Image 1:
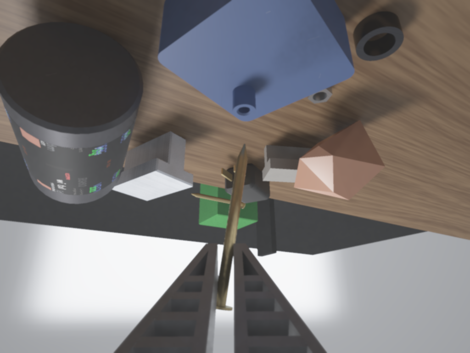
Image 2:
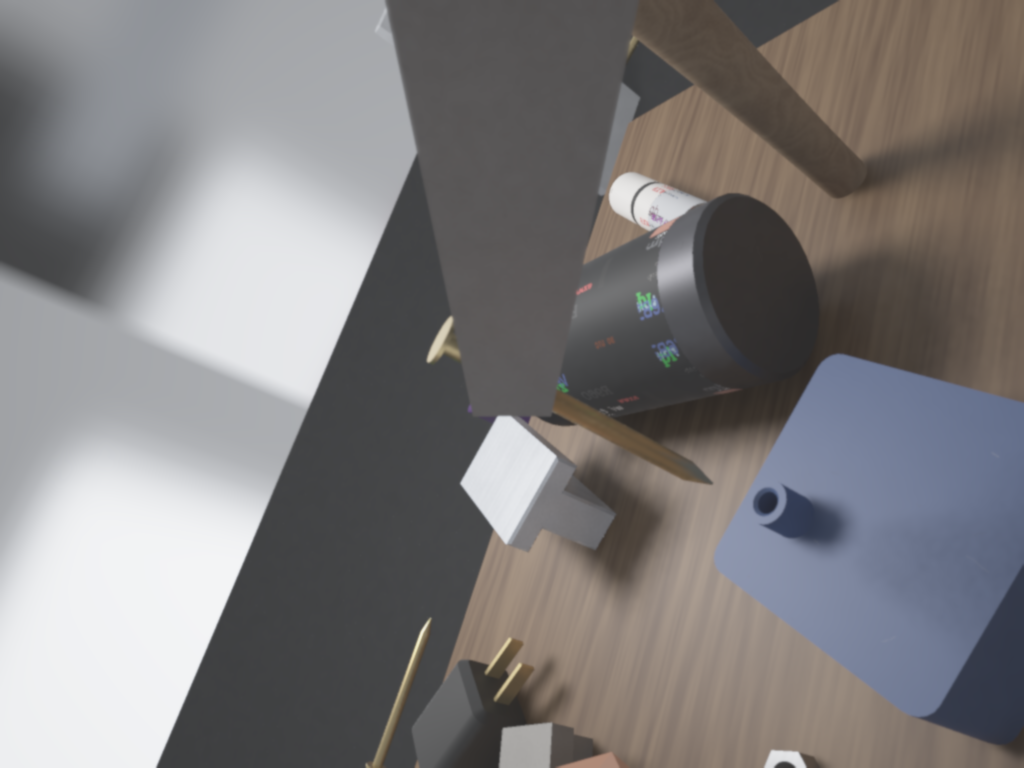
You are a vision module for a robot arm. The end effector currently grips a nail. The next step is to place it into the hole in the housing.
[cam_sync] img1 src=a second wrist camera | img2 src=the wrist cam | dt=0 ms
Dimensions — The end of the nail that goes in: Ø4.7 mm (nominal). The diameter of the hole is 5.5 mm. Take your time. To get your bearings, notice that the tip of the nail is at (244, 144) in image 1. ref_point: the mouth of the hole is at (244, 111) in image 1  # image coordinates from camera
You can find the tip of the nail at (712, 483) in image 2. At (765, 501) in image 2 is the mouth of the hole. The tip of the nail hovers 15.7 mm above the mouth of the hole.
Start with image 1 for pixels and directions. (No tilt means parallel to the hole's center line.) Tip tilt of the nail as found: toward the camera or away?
As found, the tip is tilted 7° toward the camera.
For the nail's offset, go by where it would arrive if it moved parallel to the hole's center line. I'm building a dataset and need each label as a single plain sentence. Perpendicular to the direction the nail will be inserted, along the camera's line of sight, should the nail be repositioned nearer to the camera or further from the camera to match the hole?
It should be repositioned nearer to the camera.
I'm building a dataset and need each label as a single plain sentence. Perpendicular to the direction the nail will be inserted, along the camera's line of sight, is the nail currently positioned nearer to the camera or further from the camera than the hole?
It is positioned further from the camera.
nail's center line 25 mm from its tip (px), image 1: (236, 197)
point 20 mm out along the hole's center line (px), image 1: (245, 149)
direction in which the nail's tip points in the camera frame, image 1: [0.15, -0.95, 0.28]
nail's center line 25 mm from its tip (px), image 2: (622, 436)
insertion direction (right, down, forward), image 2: [0.79, 0.41, 0.46]
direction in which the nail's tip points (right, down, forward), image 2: [0.85, 0.45, 0.27]
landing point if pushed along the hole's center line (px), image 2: (756, 506)
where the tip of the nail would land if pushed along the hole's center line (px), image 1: (244, 114)
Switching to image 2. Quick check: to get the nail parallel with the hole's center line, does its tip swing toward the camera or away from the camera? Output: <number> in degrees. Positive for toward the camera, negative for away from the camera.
-11
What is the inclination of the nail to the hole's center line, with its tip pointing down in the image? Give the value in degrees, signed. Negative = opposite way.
1
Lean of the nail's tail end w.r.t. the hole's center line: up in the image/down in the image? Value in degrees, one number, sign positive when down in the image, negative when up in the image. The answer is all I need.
-1
